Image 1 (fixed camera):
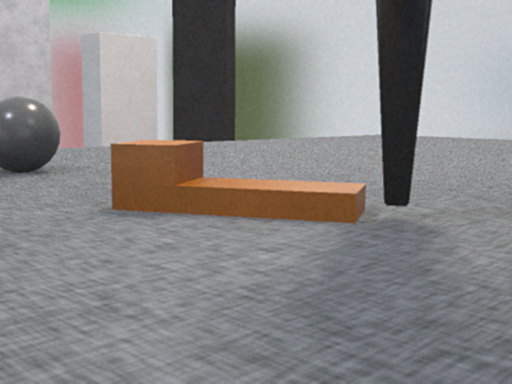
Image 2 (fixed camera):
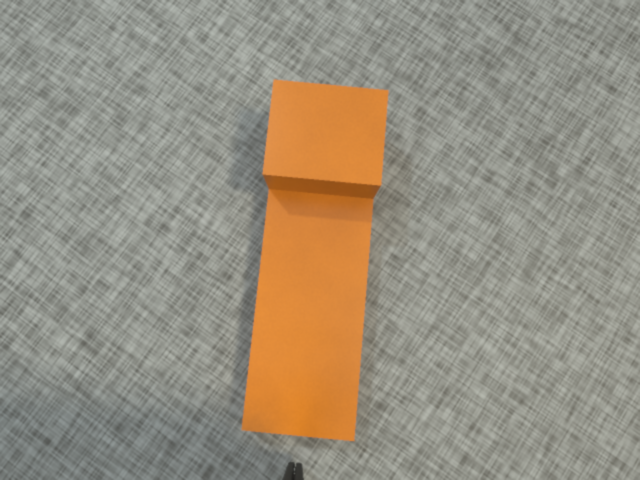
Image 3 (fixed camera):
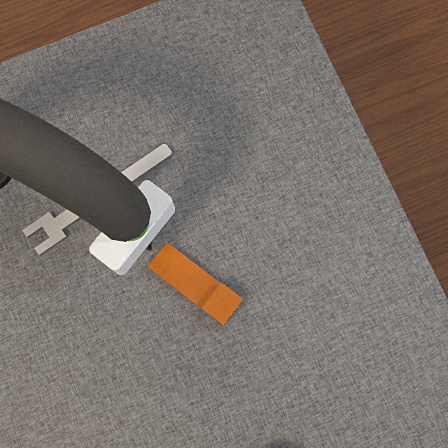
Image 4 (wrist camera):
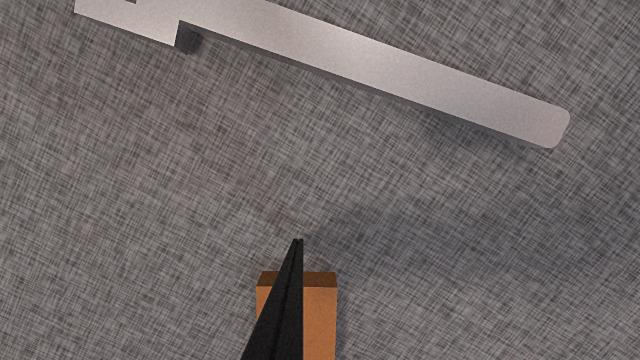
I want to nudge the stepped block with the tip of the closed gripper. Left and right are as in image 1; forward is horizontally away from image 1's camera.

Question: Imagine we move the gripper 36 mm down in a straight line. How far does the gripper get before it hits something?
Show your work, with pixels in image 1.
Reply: Path of the gripper's tip: (396, 205) to (394, 268)
Height above the table: 7 mm to -28 mm
After 7 mm, a finger hits the table at (405, 219).
Answer: About 7 mm
